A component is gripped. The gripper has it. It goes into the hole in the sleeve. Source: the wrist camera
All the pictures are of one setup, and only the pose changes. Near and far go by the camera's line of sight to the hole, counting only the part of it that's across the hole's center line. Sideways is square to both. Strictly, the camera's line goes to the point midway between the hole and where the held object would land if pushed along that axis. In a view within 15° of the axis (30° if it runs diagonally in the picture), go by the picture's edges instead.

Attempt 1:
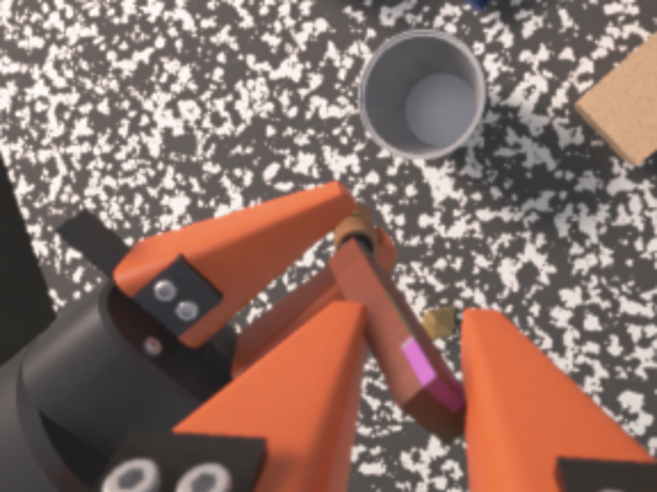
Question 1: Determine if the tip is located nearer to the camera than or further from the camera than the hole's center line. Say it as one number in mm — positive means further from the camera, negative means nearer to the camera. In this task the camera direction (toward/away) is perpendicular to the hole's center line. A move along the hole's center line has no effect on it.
-4
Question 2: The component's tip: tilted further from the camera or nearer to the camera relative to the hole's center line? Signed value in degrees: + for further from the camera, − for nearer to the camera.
-6
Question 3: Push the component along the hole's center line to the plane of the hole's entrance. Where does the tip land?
(348, 237)
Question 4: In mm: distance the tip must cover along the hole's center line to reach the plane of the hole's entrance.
9 mm

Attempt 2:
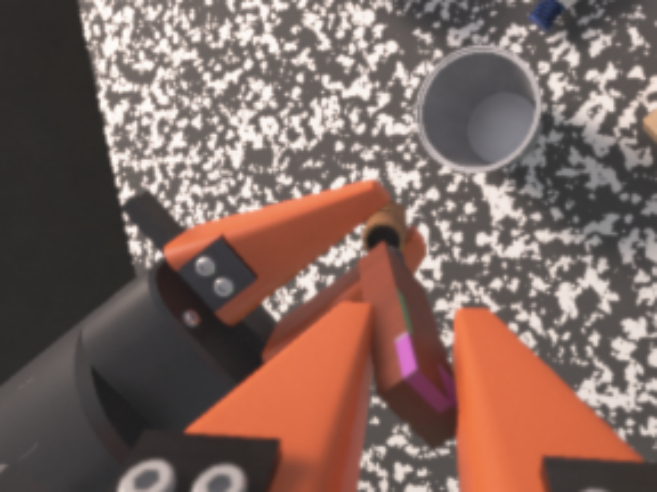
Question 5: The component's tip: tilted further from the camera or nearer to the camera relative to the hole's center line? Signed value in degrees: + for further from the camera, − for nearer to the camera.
-3
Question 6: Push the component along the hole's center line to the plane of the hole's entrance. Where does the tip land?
(389, 241)
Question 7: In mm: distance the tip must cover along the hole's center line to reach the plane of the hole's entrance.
12 mm

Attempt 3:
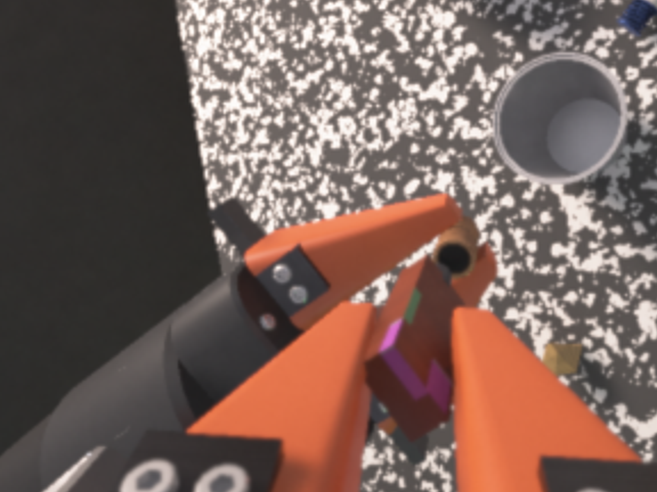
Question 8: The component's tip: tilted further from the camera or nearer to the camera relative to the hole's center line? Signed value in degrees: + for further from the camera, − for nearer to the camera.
+5
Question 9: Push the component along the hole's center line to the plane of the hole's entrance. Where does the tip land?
(441, 257)
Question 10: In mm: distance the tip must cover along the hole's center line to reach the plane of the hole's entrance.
12 mm

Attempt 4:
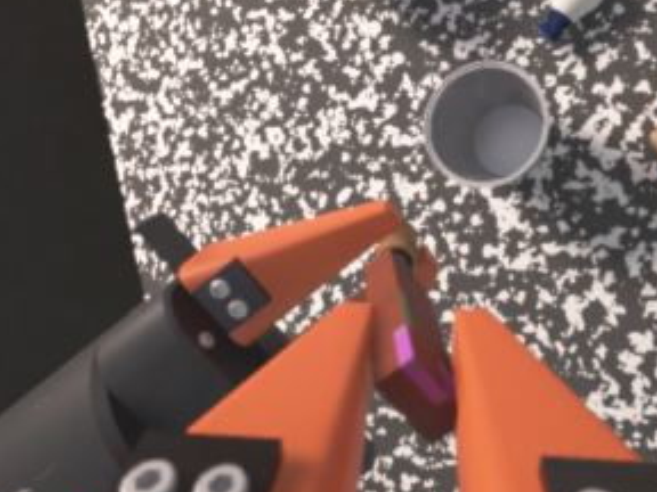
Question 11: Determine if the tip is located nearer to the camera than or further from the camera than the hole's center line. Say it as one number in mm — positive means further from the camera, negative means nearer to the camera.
-4
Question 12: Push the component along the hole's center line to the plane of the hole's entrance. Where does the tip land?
(395, 250)
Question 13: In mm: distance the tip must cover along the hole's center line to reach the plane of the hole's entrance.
12 mm

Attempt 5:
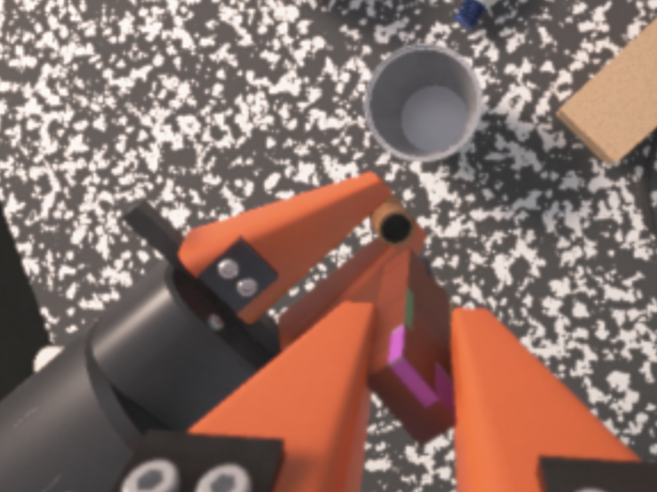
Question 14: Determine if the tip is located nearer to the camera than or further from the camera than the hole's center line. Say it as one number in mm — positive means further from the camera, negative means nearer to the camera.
+1
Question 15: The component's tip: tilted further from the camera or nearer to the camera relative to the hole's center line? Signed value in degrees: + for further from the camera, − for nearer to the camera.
+9
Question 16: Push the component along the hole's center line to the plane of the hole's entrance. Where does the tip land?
(396, 232)
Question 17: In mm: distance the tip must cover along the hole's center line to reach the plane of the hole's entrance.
27 mm

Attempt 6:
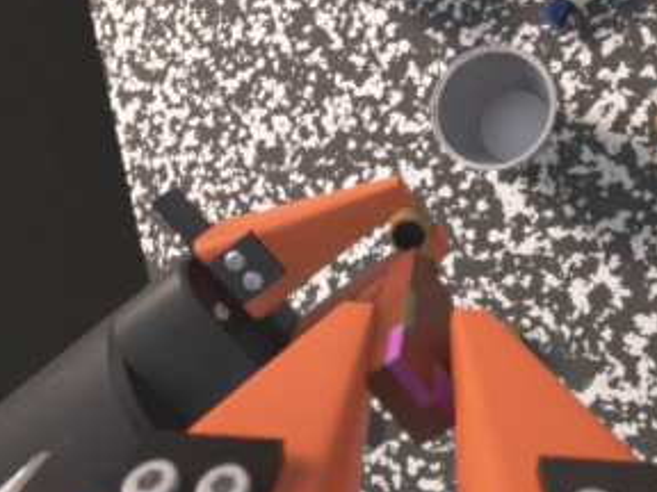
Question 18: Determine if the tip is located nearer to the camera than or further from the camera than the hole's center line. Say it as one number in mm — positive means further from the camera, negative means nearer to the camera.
+3
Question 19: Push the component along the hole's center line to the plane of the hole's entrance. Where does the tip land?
(423, 246)
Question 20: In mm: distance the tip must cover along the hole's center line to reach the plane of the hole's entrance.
16 mm

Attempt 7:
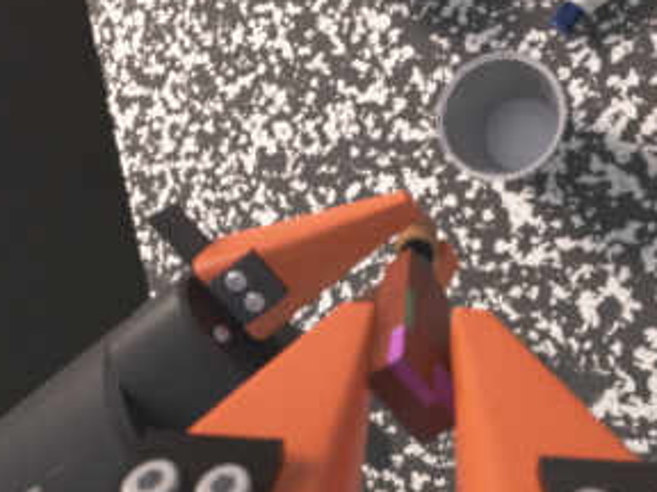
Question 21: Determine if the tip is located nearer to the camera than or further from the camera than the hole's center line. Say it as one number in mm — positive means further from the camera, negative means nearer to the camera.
0
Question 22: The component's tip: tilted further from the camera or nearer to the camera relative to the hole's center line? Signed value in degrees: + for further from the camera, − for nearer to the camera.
0
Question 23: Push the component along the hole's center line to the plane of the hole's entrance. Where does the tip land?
(417, 255)
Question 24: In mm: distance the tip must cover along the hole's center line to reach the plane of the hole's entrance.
8 mm

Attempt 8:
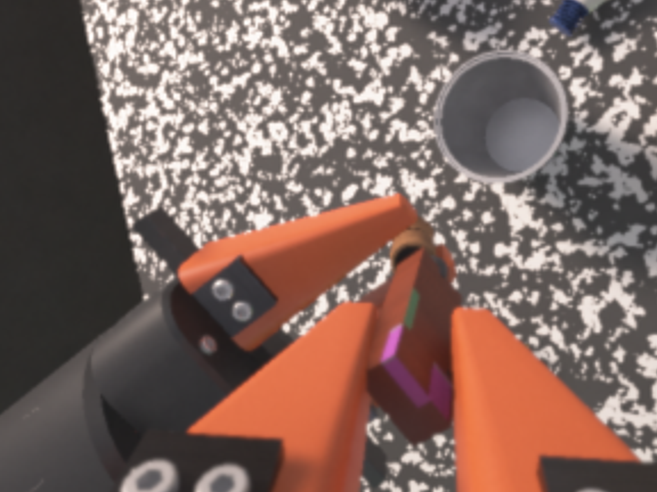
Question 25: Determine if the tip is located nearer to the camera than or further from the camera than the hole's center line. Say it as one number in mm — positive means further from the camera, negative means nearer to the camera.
+1
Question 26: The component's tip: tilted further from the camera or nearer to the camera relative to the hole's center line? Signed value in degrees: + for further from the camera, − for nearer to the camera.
0
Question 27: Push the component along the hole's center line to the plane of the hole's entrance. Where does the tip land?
(432, 265)
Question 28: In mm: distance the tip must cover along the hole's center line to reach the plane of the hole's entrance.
2 mm
